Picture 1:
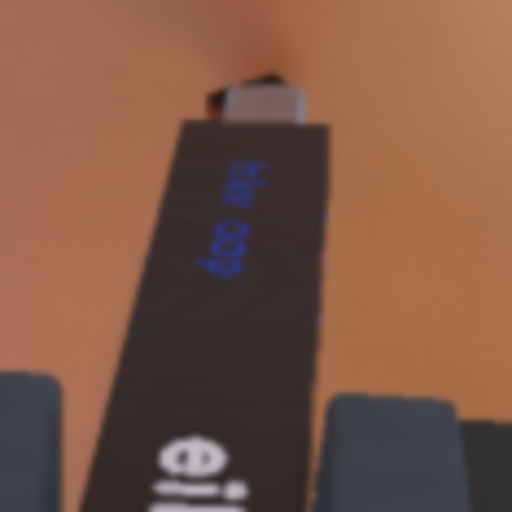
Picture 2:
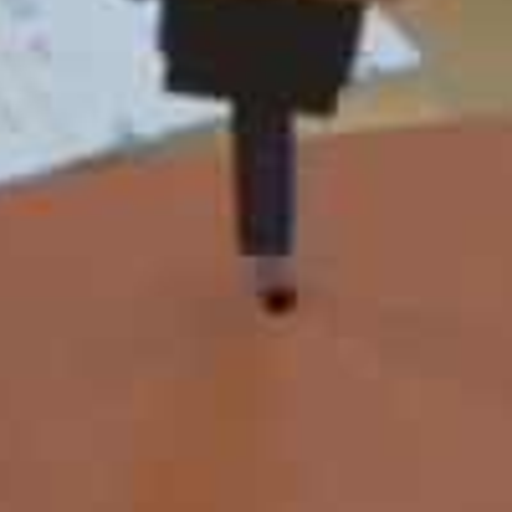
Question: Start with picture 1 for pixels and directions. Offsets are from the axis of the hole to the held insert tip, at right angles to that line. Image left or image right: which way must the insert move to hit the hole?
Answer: Image left
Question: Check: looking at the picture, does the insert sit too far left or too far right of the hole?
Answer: Too far right
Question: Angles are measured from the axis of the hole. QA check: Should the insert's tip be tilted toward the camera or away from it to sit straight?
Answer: The tip should be tilted 8° toward the camera.
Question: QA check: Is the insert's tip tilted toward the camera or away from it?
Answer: The tip is tilted 8° away from the camera.
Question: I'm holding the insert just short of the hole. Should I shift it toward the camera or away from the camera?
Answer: I should shift it away from the camera.
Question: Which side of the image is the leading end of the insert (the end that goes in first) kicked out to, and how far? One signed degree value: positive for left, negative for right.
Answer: -3°
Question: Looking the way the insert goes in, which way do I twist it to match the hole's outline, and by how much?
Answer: Counterclockwise, 20°
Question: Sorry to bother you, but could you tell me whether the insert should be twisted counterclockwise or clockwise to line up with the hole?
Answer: Counterclockwise
